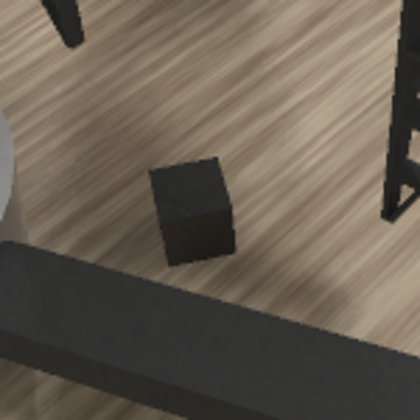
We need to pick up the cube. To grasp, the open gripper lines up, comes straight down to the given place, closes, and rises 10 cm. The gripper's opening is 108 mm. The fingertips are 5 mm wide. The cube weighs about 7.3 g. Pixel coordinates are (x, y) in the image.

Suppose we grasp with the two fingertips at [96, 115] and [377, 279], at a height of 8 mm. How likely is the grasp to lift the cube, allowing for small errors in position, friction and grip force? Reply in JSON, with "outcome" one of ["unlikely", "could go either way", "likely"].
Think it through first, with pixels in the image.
Way in: clear.
The fingers overlap it by 12 mm from their tips.
They only catch its edge, so the first finger pushes it aside.
Answer: {"outcome": "unlikely"}
